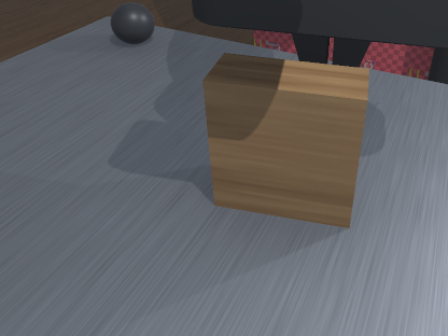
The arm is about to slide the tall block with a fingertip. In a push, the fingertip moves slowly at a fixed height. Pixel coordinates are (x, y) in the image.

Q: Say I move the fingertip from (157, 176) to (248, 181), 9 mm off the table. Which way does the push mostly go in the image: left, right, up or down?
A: right

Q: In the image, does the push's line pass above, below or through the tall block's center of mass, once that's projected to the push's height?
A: Through it

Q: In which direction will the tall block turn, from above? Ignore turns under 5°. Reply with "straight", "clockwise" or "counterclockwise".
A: straight
